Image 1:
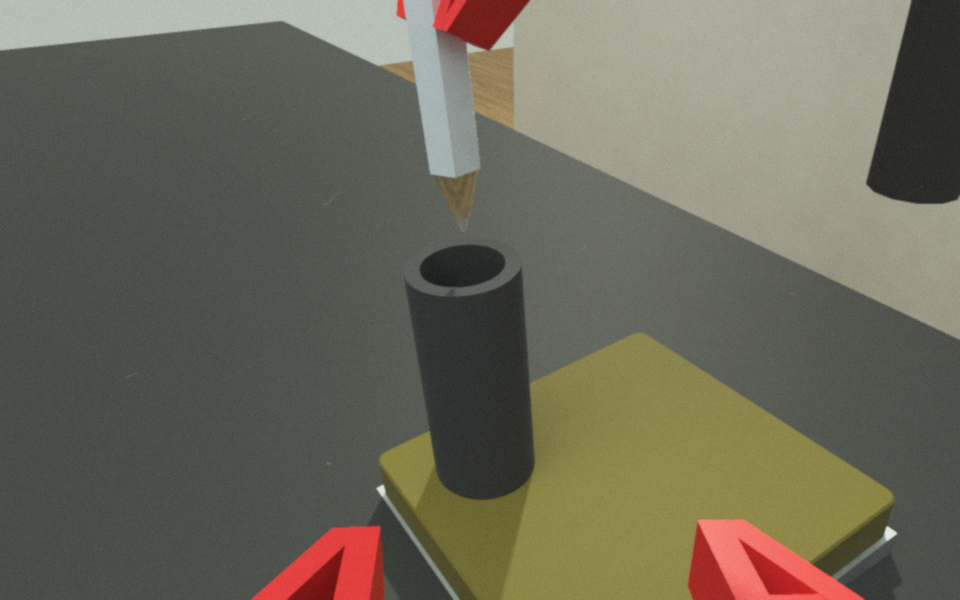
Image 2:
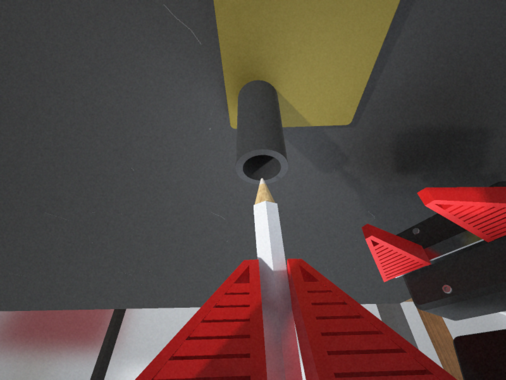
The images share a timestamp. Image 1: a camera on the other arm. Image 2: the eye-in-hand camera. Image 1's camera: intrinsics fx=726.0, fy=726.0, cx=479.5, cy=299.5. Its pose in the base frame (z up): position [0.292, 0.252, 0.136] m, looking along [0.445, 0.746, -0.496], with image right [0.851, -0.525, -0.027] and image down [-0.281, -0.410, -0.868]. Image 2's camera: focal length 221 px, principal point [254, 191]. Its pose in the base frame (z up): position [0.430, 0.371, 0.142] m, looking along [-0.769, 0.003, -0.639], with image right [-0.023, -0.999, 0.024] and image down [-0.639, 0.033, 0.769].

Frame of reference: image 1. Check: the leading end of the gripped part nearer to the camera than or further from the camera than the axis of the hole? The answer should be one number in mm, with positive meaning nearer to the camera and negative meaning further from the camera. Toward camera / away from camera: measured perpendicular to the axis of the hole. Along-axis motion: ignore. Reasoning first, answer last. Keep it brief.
Image 1: leading end at [463, 230], hole at [462, 265]
Image 2: leading end at [262, 179], hole at [261, 168]
Let g be the gap along the axis, d the offset away from image 1's camera, and s the offset to the right in image 1
s ≈ 1.1 mm
In image 1 it looks 6.8 mm out along the axis: 0.88 g + 0.48 d = 6.8
In image 2 it looks -0.2 mm across the axis (right is positive): -0.87 d + 0.5 s = -0.2
Solving: g = 7.3 mm, d = 0.9 mm
Answer: -0.9

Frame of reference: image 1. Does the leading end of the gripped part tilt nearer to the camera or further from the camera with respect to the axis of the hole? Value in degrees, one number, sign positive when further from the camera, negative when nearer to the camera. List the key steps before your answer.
Leading end at [463, 230]
30 mm back along its center line: [444, 84]
If it were straight, that would be at [447, 80]
The difference has a component of 2.7 px nearer to the camera
At about 1.52 px/mm, that's 2.7 / 1.52 = 1.8 mm
Its tail end leans asin(1.8 / 30) = 3° that way, so its leading end points further from the camera
Answer: 3

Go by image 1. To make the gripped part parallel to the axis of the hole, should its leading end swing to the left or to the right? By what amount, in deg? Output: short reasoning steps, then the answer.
Leading end at [463, 230]
30 mm back along its center line: [444, 84]
If it were straight, that would be at [447, 80]
The difference has a component of 3.1 px to the left
At about 5.62 px/mm, that's 3.1 / 5.62 = 0.6 mm
Its tail end leans asin(0.6 / 30) = 1° that way, so its leading end points to the right
Answer: left, 1 deg
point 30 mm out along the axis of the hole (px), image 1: [445, 122]
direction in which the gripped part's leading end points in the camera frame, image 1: [0.10, 0.81, 0.58]
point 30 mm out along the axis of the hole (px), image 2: [265, 227]
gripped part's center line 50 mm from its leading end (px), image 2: [276, 306]
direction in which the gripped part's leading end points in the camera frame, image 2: [-0.07, -0.84, 0.54]
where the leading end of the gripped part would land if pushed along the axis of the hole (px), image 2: [261, 166]
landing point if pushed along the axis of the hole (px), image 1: [467, 262]

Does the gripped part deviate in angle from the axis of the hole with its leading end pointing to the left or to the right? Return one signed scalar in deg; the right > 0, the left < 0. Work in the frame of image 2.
-2
